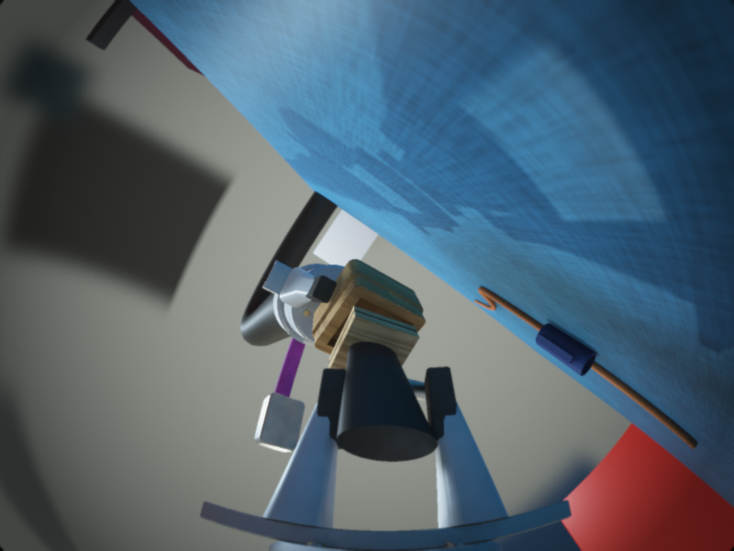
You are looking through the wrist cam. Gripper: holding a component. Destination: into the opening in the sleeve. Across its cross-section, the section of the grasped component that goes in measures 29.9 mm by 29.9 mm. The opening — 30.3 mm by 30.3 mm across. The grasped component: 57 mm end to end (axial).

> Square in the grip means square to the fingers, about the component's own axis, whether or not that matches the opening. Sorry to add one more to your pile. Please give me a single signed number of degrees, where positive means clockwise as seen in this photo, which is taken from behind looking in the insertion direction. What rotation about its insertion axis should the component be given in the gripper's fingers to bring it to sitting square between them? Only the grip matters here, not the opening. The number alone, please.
-27
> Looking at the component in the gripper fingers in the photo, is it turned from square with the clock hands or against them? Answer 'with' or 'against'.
with
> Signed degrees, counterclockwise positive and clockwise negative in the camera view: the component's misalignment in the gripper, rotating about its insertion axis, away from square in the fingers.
-27°
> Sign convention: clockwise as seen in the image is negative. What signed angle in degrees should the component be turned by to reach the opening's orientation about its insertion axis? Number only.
-9
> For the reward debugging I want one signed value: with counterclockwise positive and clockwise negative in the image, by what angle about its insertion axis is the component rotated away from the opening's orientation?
9°
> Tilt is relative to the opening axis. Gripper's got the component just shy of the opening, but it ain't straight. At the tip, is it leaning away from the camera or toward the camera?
Away
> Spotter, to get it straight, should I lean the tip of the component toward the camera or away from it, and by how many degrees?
Toward the camera, 5°
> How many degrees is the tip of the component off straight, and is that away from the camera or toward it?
5°, away from the camera
